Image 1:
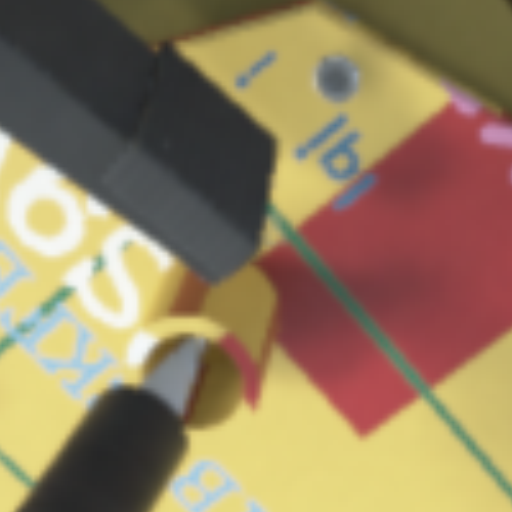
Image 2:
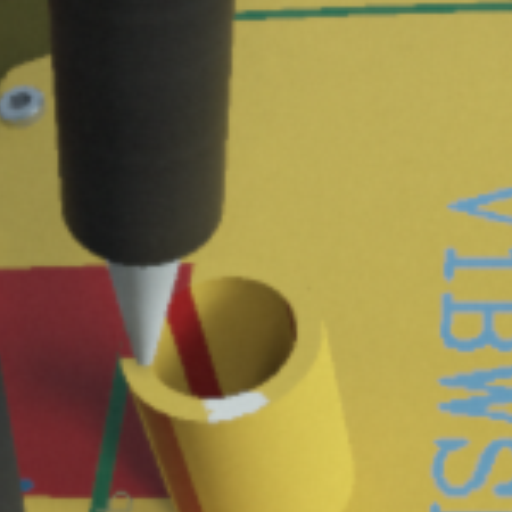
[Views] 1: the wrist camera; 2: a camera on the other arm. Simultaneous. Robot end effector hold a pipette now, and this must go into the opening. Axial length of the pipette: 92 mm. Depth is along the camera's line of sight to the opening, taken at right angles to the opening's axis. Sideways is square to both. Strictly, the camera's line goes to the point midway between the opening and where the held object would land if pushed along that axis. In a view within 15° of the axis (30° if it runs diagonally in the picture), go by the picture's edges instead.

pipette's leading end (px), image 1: (198, 340)
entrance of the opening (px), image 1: (192, 382)
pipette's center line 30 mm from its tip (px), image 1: (107, 478)
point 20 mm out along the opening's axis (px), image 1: (165, 458)
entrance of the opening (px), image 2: (220, 336)
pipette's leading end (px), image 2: (144, 358)
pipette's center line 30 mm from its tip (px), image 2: (142, 111)
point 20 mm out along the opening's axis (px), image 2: (173, 172)
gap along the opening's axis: 2 mm
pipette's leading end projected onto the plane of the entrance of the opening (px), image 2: (150, 376)
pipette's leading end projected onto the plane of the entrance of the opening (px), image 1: (200, 332)

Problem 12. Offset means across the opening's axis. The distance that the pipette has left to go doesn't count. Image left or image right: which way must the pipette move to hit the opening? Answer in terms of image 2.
Image right

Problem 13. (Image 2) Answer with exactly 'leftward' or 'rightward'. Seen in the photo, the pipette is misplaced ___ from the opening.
leftward

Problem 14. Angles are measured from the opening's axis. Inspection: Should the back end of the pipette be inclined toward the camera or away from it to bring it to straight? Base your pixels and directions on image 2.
The back end should be inclined 7° away from the camera.

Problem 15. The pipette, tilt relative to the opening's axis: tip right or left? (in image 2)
left

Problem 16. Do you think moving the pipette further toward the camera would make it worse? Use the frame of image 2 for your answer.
Yes

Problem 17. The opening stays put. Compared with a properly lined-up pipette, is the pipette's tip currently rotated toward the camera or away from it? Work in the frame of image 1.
The tip is rotated 10° toward the camera.

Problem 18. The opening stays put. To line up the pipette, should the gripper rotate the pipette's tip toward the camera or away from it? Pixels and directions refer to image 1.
Rotate the tip 10° away from the camera.
